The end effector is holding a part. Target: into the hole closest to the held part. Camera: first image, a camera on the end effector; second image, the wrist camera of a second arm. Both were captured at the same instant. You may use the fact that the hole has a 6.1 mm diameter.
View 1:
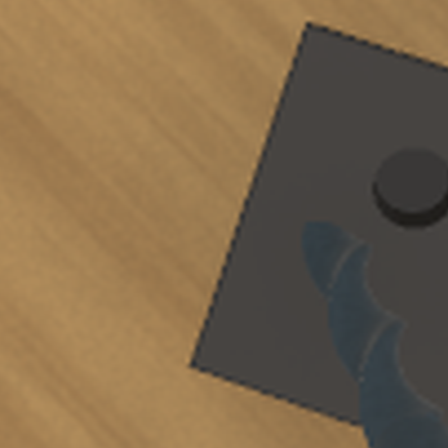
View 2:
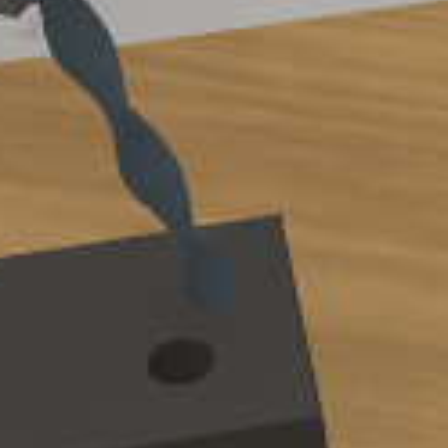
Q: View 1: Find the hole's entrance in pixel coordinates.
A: x=414, y=188
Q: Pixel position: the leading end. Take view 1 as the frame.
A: x=332, y=239
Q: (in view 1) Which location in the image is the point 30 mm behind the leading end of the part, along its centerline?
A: x=407, y=433
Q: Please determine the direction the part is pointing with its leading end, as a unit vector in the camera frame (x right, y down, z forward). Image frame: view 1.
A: [0.00, -0.37, 0.93]
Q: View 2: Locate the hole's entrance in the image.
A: x=180, y=361
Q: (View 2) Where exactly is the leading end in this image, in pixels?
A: x=220, y=299
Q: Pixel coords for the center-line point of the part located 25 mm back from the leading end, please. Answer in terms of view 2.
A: x=91, y=64
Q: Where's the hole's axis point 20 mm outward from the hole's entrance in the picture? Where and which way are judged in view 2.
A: x=140, y=193
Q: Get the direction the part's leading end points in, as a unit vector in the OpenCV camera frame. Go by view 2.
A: [0.32, 0.72, 0.61]
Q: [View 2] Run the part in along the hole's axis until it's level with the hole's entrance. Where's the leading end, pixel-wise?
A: x=223, y=313
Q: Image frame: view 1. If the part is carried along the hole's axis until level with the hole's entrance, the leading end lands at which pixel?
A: x=333, y=237
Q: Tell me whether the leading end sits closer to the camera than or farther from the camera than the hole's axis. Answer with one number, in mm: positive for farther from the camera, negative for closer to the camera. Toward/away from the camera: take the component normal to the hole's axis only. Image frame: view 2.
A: 5.2
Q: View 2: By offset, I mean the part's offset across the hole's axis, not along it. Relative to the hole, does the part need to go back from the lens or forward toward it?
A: Forward toward the lens, 5.2 mm.
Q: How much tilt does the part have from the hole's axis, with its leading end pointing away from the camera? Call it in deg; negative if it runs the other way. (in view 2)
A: -15
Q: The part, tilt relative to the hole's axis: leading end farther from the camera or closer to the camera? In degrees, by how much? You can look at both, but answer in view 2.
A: closer, 15 degrees
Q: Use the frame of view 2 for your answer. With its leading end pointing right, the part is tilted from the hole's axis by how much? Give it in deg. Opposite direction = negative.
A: 15
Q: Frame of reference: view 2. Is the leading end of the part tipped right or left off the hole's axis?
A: right
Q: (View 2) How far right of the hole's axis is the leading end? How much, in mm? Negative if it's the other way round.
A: 4.7
